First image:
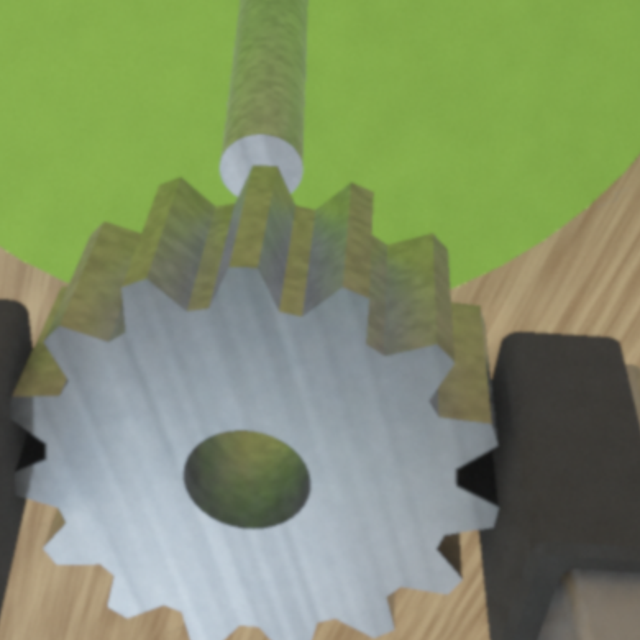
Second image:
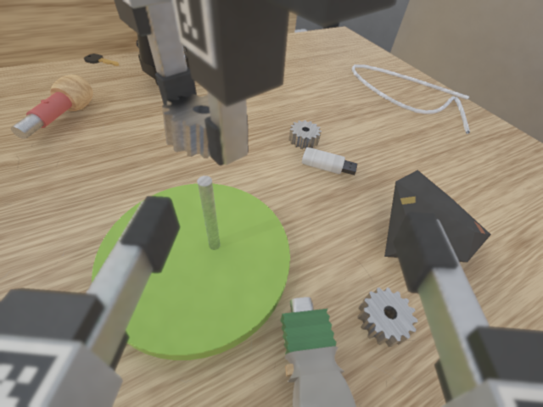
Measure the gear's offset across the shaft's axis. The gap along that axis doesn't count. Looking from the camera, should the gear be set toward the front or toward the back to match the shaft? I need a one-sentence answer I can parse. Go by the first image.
It should be set toward the back.
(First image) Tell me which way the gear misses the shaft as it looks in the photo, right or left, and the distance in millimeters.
Right, 1 millimeter
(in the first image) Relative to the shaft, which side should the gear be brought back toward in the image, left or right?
Left
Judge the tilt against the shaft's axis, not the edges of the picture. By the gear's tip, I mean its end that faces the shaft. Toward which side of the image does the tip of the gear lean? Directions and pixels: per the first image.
Right
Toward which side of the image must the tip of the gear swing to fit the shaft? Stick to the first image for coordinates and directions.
Left
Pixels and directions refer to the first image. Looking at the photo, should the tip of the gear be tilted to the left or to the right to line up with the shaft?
To the left.
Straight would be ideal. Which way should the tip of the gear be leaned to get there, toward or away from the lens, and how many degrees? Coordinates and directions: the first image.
Toward the lens, 8.7°
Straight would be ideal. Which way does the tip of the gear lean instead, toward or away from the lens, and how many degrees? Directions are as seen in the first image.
Away from the lens, 8.7°
